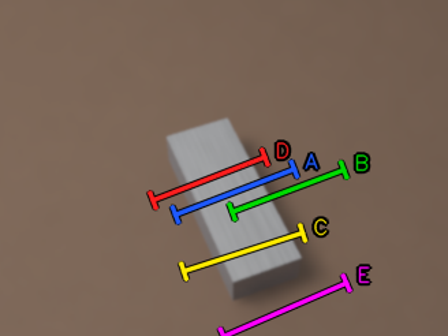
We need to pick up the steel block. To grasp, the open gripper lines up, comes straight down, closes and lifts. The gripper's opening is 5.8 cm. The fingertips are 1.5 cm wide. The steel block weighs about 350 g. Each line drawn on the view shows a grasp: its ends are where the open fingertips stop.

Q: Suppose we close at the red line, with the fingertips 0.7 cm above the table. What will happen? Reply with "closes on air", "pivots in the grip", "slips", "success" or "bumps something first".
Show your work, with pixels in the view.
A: Open fingertips: [152, 200] and [264, 157]
Way in: clear.
The fingers overlap it by 1.1 cm from their tips.
Width at the pads: 3.0 cm
Once gripped, the pads press on it head-on.
Weight: about 350 g
Center of mass: [229, 204], 1.9 cm horizontally from the middle of where it's gripped
The pads can hold that.
Answer: success
